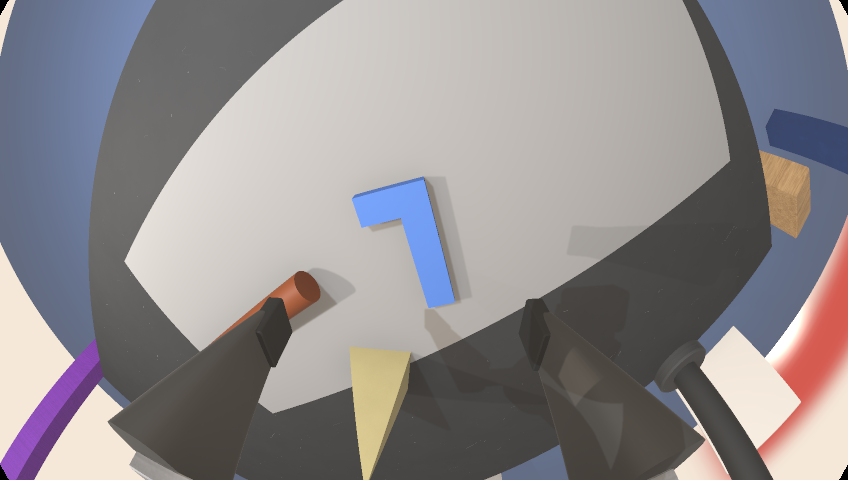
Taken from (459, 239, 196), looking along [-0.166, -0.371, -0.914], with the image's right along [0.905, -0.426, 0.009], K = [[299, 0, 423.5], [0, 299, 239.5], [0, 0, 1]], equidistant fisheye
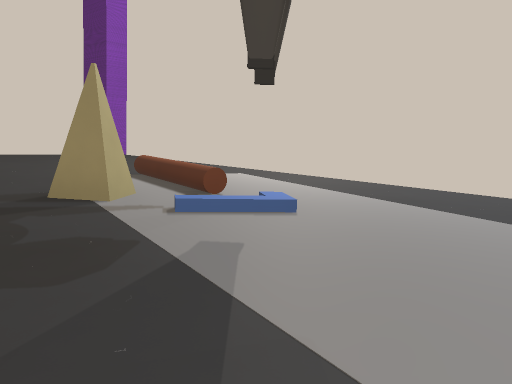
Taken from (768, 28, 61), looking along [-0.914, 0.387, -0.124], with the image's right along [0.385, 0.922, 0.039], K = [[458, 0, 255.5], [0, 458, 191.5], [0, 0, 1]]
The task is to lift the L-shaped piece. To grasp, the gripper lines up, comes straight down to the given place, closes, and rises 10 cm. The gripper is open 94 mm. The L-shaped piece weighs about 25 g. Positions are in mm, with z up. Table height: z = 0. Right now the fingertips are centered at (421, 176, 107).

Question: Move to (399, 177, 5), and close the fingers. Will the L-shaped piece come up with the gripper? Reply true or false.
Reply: true

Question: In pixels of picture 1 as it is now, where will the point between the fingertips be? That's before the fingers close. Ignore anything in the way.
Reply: (381, 236)

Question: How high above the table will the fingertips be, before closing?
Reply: 5 mm
